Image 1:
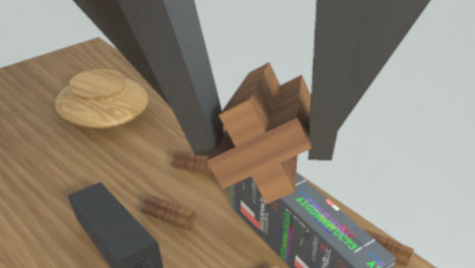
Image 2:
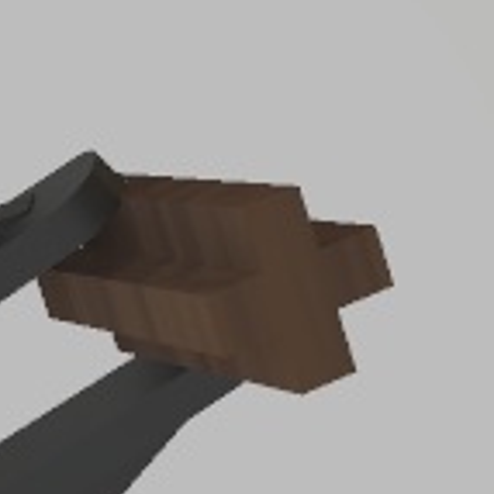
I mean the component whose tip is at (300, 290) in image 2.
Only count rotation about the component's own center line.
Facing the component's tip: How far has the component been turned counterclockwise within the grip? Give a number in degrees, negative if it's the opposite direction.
-27
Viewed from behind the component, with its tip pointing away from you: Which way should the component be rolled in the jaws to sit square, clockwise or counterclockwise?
Clockwise
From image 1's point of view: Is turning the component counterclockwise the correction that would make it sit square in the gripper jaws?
No
